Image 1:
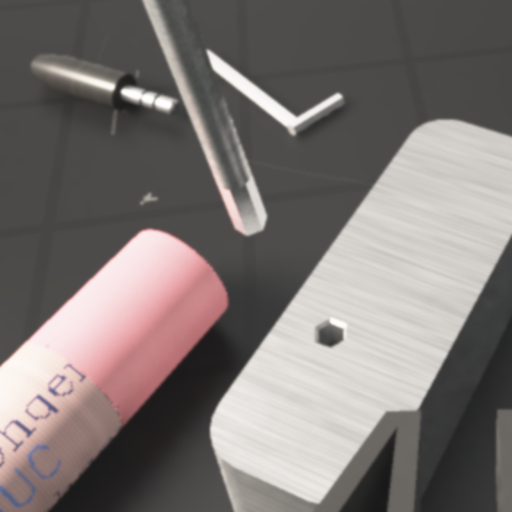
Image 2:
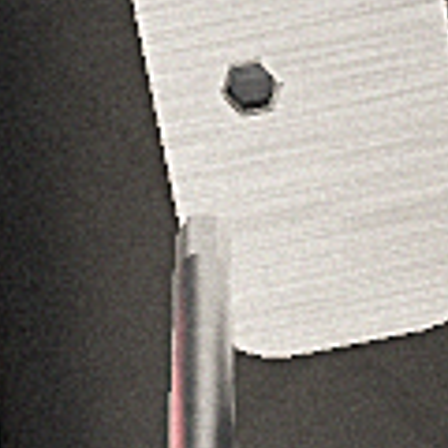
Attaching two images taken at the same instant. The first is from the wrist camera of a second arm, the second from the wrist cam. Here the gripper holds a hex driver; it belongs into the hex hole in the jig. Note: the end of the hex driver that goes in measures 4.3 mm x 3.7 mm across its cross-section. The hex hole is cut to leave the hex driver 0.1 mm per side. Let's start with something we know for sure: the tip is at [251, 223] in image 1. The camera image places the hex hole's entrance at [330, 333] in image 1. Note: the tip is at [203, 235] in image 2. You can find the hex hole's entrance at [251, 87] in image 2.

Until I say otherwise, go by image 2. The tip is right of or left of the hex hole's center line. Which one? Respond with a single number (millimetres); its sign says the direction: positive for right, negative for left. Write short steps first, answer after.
Tip at [203, 235], hex hole at [251, 87]
Gap along the axis ≈ 29.4 mm
Pushed straight in, it lands at [203, 166]
Its miss has a component of 49.0 px left
Scale that way ≈ 11.4 px/mm
Offset = 49.0 / 11.4 = 4.3 mm
Answer: -4.3
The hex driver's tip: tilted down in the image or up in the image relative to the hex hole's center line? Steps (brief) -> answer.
Tip at [203, 235]
30 mm back along its center line: [202, 378]
If it were straight, that would be at [202, 328]
The difference has a component of 50.8 px down in the image
At about 14.46 px/mm, that's 50.8 / 14.46 = 3.5 mm
Its tail end leans asin(3.5 / 30) = 7° that way, so its tip points up in the image
Answer: up
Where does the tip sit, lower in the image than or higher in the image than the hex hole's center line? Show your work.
Tip at [203, 235], hex hole at [251, 87]
Gap along the axis ≈ 29.4 mm
Pushed straight in, it lands at [203, 166]
Its miss has a component of 78.8 px down in the image
Scale that way ≈ 11.24 px/mm
Offset = 78.8 / 11.24 = 7.0 mm
Answer: lower
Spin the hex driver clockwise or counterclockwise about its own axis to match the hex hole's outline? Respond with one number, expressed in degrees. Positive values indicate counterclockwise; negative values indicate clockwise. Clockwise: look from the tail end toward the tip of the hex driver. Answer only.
12
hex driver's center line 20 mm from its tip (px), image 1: [213, 123]
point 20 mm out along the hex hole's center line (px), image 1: [318, 250]
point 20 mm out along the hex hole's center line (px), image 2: [256, 126]
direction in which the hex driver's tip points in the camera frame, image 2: [-0.02, -0.30, 0.95]
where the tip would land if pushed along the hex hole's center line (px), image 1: [278, 351]
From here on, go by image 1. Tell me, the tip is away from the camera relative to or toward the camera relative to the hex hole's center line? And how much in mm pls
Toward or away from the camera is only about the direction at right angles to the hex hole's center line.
1.1 mm toward
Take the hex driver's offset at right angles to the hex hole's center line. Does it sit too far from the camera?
No.
